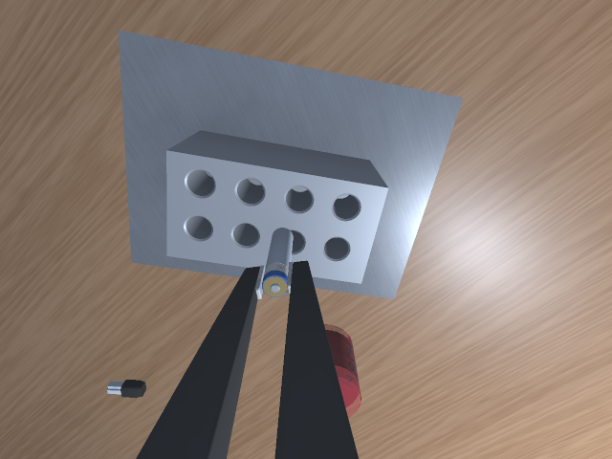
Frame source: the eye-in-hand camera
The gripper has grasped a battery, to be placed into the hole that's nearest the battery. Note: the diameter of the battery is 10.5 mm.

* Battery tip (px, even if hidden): [282, 236]
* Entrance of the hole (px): [291, 242]
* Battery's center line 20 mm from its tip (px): [279, 256]
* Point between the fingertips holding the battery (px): [277, 268]
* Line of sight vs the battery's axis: 27 degrees
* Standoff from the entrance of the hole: 0.2 mm
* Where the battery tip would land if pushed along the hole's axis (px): [282, 236]

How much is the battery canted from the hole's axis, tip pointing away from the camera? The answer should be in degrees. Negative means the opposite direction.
0

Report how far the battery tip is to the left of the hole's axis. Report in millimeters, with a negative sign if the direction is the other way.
4.8

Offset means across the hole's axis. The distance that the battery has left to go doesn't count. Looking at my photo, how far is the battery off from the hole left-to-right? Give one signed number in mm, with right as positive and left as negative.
-4.8 mm

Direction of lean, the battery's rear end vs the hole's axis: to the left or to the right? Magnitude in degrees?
0 degrees

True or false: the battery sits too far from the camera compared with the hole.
False
